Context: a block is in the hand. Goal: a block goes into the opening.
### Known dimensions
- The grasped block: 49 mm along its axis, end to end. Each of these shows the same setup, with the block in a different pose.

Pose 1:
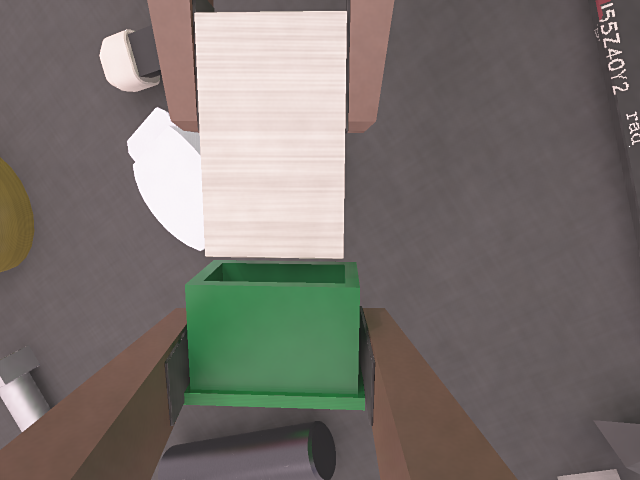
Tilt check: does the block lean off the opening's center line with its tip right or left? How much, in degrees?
0°
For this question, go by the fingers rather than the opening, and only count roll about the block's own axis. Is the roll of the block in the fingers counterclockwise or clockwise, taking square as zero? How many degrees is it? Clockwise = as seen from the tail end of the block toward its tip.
0°
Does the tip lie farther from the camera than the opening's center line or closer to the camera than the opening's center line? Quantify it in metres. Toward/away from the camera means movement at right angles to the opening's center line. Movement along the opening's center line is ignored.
0.0000 m
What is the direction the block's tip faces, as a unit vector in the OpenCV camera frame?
[0.00, 0.98, 0.19]

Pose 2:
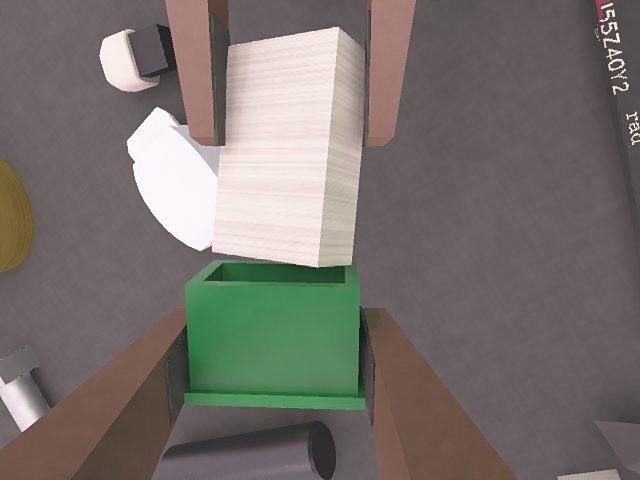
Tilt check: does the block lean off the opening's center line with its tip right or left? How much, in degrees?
6° left
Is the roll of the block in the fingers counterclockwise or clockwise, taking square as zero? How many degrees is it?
29° clockwise
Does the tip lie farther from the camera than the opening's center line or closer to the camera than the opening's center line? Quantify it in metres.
0.0023 m farther
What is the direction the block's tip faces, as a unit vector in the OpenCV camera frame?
[-0.09, 1.00, 0.03]

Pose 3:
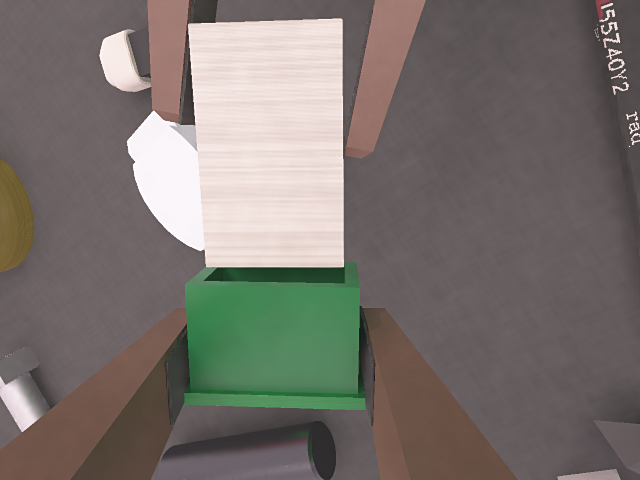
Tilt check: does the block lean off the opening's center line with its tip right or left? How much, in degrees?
1° right
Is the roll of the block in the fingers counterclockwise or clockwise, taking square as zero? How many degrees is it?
0°
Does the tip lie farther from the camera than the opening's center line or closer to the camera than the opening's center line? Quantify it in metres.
0.0002 m closer
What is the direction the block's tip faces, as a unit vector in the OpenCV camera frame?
[0.02, 0.98, 0.21]

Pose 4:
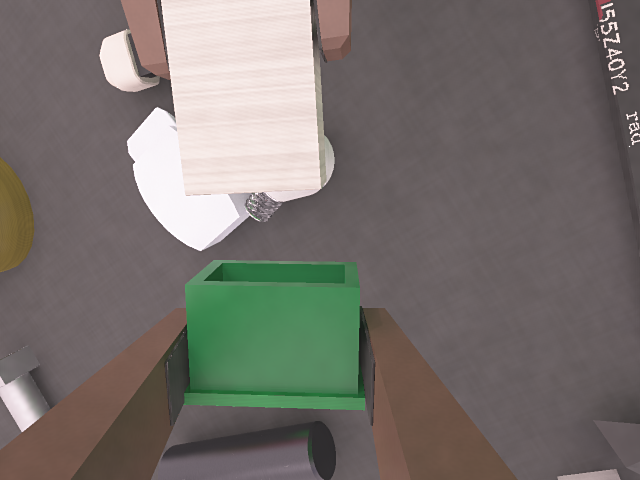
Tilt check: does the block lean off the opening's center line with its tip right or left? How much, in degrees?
4° right
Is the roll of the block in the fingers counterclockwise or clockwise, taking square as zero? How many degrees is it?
0°
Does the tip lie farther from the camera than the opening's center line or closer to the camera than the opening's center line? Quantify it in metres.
0.0032 m farther
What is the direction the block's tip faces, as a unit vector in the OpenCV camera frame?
[0.06, 0.98, 0.21]
